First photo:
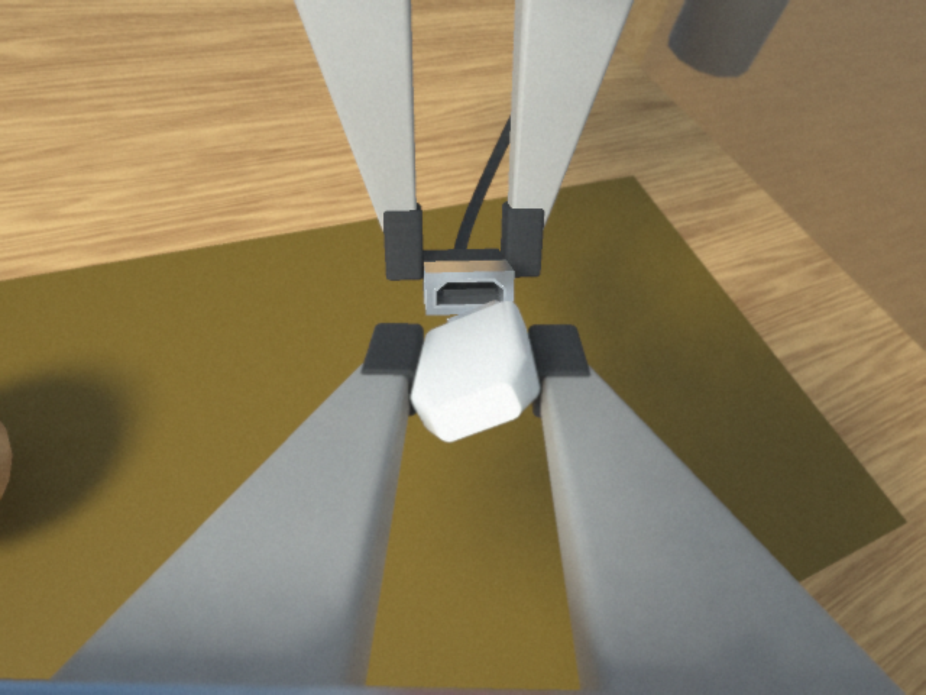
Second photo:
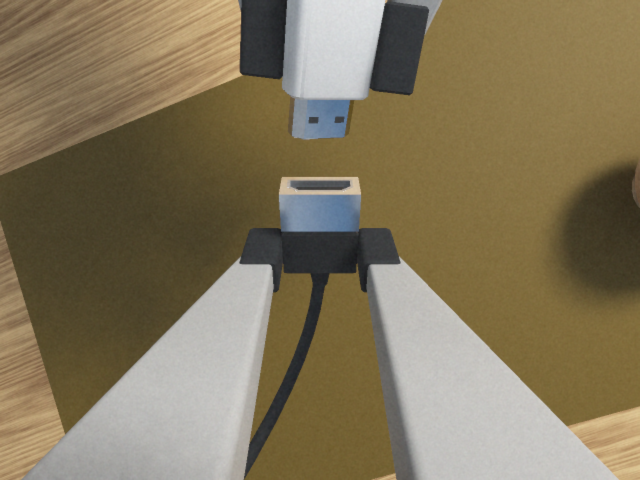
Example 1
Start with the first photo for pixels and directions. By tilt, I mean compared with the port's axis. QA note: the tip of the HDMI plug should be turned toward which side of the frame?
Left
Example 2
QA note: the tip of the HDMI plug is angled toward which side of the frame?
Right
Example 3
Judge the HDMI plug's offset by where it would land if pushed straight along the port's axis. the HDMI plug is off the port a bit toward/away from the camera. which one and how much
away, 2 mm
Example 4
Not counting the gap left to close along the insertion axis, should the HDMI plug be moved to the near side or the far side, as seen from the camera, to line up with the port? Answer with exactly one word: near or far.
near
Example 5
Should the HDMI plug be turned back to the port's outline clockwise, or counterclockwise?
clockwise
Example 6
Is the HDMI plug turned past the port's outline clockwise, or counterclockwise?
counterclockwise
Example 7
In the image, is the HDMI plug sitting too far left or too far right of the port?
Left
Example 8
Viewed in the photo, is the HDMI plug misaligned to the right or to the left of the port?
Left
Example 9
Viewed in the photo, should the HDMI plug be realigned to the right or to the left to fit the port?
Right
